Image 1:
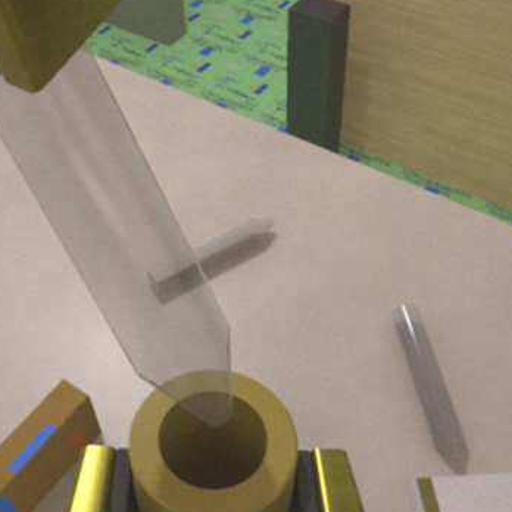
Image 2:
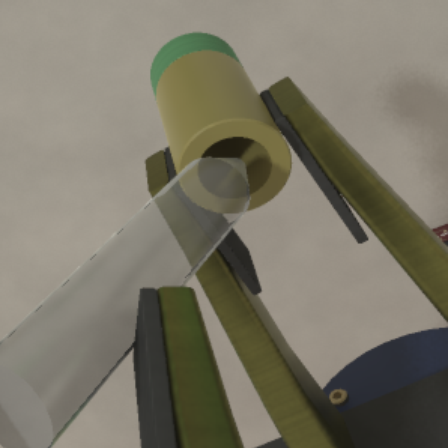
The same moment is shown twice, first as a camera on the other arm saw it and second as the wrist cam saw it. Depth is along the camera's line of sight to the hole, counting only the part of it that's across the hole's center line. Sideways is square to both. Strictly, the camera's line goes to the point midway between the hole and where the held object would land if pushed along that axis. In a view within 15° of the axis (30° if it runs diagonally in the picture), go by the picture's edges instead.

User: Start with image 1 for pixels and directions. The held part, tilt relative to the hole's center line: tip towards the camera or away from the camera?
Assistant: Towards
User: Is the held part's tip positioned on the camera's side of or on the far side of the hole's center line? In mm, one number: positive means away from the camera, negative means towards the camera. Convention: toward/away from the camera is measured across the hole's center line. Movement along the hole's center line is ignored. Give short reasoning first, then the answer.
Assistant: Image 1: tip at [220, 417], hole at [212, 438]
Image 2: tip at [237, 165], hole at [234, 168]
Let g be the gap along the axis, d the offset away from image 1's camera, and s the offset to the right in image 1
s ≈ 1.0 mm
In image 1 it looks 2.5 mm out along the axis: 0.49 g + 0.87 d - 0.01 s = 2.5
In image 2 it looks -0.3 mm out along the axis: 0.54 g - 0.83 d - 0.16 s = -0.3
Solving: g = 2.2 mm, d = 1.6 mm
Answer: 1.6
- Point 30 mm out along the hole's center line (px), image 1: [211, 285]
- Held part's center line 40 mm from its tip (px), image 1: [71, 143]
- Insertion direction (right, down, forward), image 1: [0.06, 0.69, 0.72]
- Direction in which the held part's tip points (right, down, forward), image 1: [0.44, 0.83, 0.34]
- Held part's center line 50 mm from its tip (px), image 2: [113, 297]
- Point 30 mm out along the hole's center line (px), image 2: [274, 263]
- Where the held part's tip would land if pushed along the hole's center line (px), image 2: [234, 159]
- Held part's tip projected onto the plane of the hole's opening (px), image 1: [220, 427]
